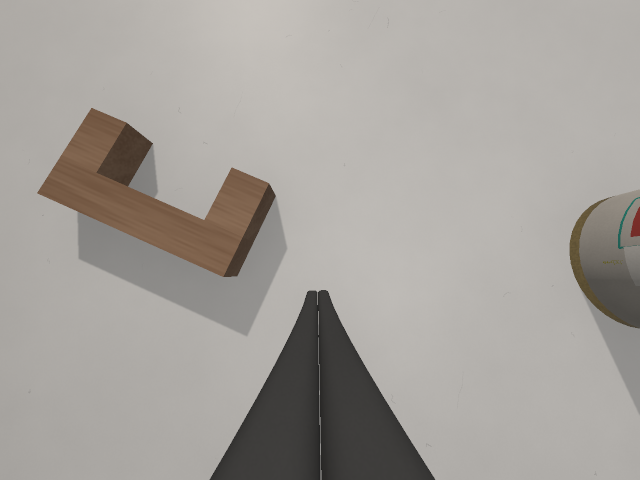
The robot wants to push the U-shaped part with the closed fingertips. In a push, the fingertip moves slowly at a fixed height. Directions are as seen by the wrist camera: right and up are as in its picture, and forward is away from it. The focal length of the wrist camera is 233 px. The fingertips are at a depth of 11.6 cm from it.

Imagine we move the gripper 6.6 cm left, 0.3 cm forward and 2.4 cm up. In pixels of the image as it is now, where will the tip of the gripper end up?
[188, 251]

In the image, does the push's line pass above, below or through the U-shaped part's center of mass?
Below it

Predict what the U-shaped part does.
It slides, and turns clockwise by about 10° (seen from above).

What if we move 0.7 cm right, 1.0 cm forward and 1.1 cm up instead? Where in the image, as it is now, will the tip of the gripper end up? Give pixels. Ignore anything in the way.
[330, 274]

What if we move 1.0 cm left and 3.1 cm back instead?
[290, 320]
